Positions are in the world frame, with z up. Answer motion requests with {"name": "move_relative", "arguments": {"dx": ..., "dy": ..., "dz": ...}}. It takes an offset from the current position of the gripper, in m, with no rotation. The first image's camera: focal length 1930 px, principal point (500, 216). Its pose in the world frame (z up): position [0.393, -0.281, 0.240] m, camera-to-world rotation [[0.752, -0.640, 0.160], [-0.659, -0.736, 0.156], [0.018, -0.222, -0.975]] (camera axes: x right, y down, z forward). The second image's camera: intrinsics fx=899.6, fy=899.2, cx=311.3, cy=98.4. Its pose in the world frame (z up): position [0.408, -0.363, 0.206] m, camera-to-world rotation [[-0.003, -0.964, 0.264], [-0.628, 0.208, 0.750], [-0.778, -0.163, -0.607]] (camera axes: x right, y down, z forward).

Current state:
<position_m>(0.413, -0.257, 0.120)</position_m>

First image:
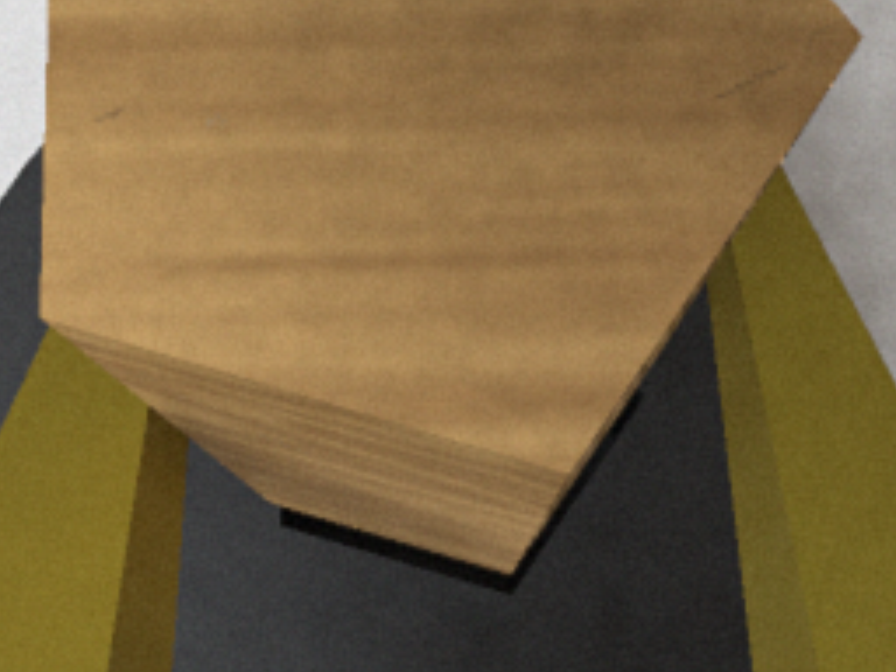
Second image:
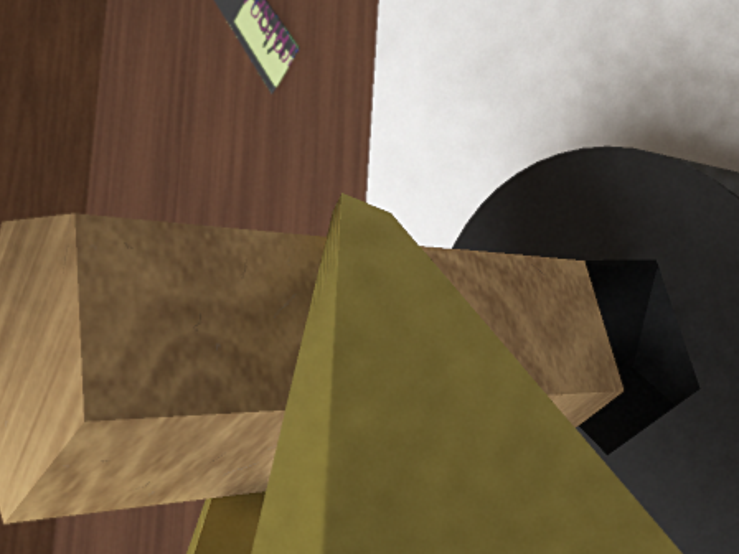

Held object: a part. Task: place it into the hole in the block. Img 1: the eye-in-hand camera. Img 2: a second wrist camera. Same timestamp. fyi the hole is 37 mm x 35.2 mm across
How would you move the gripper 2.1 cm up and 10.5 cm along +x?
{"name": "move_relative", "arguments": {"dx": 0.105, "dy": 0.000, "dz": 0.021}}
